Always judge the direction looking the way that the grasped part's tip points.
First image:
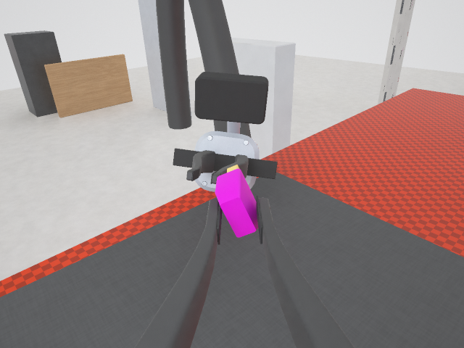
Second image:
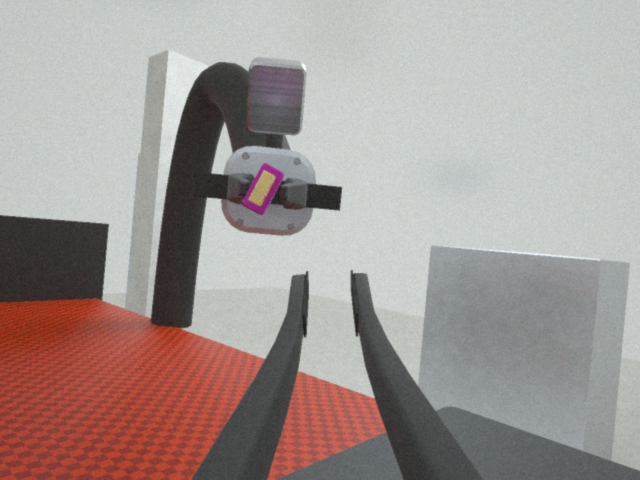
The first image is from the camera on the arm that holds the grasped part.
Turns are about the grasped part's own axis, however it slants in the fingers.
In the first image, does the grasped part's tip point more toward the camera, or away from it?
away
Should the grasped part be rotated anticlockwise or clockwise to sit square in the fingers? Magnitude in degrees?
23° clockwise
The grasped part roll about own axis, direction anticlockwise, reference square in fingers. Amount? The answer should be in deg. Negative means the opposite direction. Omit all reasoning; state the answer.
+23
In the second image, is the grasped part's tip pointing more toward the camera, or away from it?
toward
